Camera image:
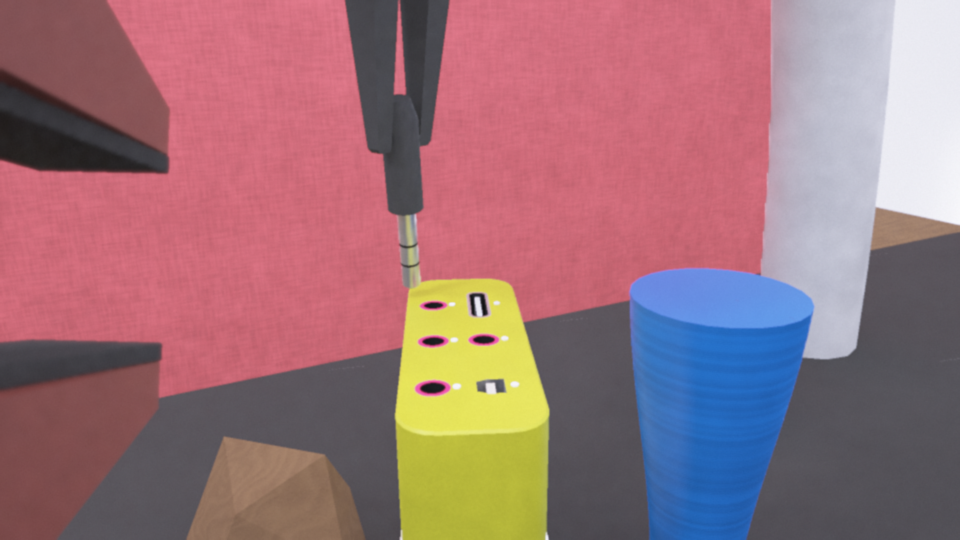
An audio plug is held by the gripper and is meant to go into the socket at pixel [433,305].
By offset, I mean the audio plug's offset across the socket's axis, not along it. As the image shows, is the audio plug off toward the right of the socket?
No

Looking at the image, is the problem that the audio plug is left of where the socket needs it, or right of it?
It's left of it.

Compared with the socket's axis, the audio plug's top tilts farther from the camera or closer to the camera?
Closer

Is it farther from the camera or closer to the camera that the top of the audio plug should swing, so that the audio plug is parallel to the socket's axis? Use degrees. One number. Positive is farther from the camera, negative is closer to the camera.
13

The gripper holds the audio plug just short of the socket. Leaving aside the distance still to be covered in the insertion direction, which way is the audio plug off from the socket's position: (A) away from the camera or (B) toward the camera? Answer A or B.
A

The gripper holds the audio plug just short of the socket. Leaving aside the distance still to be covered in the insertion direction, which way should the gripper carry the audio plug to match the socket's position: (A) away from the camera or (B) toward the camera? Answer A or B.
B

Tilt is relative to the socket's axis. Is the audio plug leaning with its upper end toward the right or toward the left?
Its upper end is leaning toward the left.

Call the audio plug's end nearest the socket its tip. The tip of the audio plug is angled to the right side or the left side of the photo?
It is angled to the right side.
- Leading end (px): [411, 285]
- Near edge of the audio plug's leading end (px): [411, 288]
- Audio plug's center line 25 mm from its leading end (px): [406, 221]
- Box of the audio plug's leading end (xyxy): [405, 282, 418, 288]
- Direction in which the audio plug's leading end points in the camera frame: [0.02, 0.86, 0.51]
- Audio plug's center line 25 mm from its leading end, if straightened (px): [408, 215]
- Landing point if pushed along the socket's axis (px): [412, 295]
